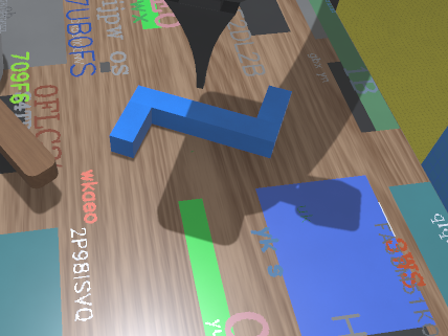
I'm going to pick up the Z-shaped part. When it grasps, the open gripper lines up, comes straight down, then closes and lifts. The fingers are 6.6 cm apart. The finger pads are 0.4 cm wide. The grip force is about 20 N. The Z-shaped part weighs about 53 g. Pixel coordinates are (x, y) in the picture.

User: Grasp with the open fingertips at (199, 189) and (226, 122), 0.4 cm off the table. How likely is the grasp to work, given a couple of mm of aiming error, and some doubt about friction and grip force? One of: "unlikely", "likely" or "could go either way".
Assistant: could go either way
